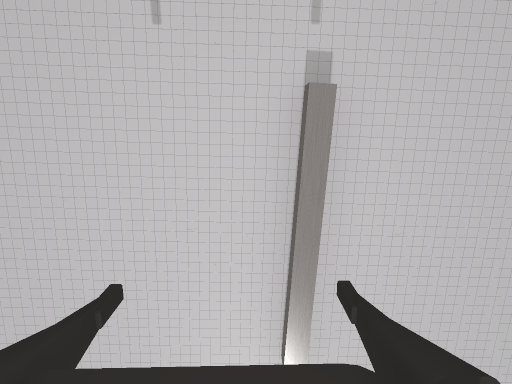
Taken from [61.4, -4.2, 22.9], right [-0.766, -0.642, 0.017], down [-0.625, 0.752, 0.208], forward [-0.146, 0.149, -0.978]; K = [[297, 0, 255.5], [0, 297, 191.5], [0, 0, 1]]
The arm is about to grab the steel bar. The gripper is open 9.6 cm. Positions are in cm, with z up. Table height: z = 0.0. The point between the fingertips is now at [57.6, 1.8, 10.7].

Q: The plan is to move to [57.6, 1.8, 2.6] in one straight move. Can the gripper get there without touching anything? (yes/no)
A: yes

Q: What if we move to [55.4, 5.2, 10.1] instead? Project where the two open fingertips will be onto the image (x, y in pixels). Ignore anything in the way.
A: [125, 356] and [318, 352]

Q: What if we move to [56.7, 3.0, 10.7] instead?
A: [124, 321] and [332, 317]

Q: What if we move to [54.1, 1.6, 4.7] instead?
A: [206, 270] and [351, 267]

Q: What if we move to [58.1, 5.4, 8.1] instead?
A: [98, 306] and [272, 303]

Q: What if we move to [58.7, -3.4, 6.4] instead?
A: [192, 172] and [363, 170]

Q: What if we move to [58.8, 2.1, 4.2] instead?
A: [146, 230] and [292, 228]

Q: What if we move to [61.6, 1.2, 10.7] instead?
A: [53, 225] and [278, 222]
